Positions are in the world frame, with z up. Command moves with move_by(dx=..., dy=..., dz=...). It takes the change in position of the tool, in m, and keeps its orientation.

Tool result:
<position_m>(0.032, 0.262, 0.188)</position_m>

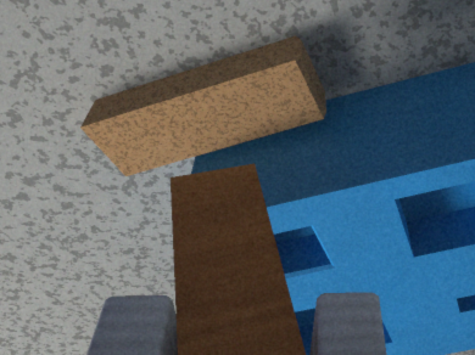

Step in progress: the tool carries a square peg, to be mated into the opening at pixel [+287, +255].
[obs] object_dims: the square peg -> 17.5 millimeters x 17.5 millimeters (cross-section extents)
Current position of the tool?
(0.032, 0.262, 0.188)
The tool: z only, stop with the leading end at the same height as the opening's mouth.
move_by(dx=0.000, dy=0.000, dz=-0.004)
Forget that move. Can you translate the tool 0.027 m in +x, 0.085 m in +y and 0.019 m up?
move_by(dx=0.027, dy=0.085, dz=0.019)
